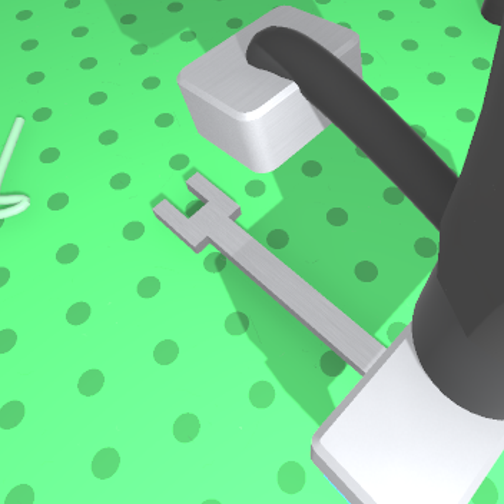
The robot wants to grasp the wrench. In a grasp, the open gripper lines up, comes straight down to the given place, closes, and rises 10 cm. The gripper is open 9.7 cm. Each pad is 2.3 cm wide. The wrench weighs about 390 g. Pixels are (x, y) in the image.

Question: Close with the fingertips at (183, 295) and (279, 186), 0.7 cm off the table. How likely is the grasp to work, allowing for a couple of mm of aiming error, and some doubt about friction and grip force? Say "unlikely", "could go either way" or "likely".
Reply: could go either way
